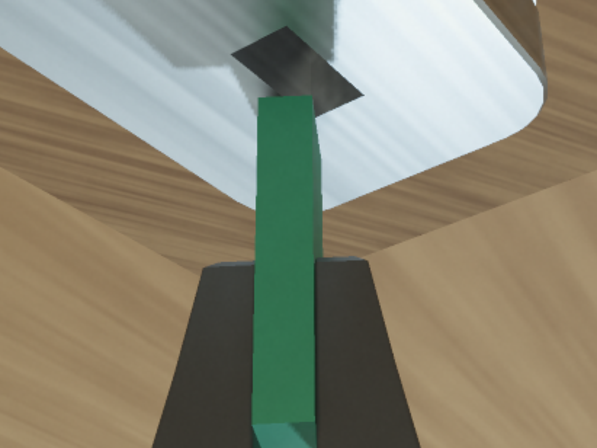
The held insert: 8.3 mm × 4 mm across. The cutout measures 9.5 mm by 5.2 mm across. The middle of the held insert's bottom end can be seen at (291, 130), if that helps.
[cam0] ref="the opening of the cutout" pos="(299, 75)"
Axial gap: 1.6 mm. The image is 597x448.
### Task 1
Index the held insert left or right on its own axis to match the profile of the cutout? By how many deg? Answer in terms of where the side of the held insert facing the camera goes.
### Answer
Left, 32.2°
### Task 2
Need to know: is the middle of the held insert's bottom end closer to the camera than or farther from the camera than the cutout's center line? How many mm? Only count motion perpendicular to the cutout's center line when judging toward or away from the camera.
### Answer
Farther, 5 mm
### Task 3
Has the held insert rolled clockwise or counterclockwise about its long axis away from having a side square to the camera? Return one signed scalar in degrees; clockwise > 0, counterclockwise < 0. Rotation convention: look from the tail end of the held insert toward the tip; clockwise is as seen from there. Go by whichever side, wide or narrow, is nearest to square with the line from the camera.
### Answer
-6.4
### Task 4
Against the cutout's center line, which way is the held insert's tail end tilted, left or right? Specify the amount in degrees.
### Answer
0.0°
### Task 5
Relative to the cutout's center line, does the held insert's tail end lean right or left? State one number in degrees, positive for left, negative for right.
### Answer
0.0
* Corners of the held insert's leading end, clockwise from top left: (257, 97), (311, 95), (321, 160), (272, 162)
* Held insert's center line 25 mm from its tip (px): (290, 434)
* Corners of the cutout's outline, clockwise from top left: (230, 54), (286, 25), (364, 95), (311, 119)
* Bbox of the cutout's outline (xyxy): [230, 25, 364, 119]
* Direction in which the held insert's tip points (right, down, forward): [-0.06, -0.90, 0.44]
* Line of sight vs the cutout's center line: 50.8°
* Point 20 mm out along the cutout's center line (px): (300, 316)
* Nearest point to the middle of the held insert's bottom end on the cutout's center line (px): (299, 92)
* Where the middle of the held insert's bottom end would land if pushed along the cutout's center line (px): (291, 113)
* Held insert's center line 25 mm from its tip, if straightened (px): (290, 434)
